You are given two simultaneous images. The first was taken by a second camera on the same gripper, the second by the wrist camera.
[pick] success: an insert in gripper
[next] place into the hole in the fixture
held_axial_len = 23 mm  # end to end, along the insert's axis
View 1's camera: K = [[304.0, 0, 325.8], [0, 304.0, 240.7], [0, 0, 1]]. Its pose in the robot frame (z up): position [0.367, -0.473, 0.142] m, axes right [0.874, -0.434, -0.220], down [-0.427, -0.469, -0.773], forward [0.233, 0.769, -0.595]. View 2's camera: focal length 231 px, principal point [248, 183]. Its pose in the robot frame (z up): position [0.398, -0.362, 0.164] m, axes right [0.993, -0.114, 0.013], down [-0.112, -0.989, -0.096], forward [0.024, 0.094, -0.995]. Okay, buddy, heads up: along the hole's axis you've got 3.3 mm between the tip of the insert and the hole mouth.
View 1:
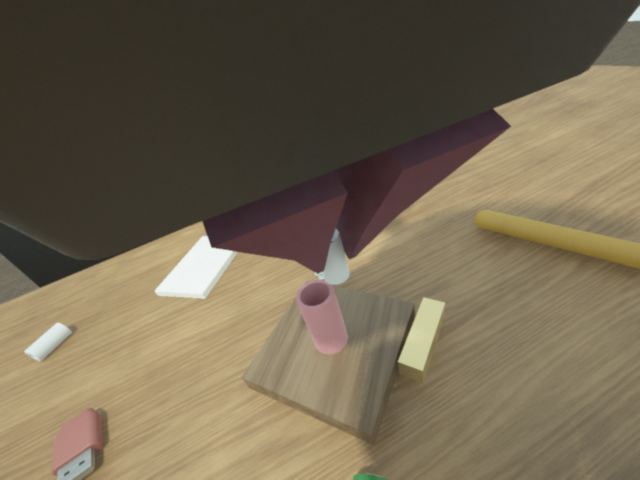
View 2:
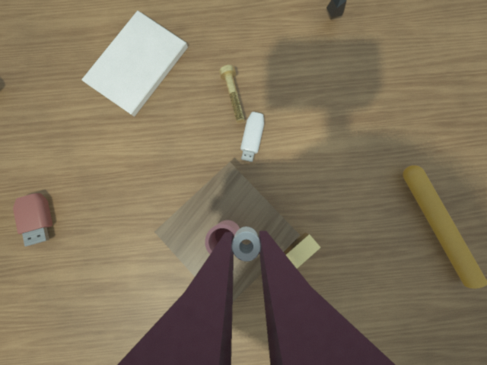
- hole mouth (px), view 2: [222, 241]
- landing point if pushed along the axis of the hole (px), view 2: [246, 237]
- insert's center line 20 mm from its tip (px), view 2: [246, 245]
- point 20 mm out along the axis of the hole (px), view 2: [217, 249]
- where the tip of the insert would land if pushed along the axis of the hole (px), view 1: [338, 280]
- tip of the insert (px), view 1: [336, 275]
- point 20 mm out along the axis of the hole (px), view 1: [302, 260]
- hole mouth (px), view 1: [314, 293]
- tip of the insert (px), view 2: [246, 238]

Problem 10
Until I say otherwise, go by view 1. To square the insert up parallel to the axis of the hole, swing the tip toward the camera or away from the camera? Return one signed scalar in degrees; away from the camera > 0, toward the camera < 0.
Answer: 0
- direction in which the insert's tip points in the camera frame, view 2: [-0.01, 0.10, 0.99]
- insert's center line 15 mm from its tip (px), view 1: [329, 249]

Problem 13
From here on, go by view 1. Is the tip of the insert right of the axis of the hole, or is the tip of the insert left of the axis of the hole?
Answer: right

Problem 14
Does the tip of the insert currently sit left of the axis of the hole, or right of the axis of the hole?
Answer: right

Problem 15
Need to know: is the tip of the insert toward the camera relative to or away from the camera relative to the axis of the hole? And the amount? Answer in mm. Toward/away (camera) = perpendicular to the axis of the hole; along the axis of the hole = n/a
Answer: away, 3.5 mm

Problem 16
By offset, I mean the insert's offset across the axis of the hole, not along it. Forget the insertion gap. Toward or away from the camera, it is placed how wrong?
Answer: Too far away from the camera

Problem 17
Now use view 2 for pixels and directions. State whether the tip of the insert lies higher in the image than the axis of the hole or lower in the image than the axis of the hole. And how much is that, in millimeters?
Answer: higher, 2.0 mm

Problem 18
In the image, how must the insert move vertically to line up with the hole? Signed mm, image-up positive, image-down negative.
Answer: -2.0 mm
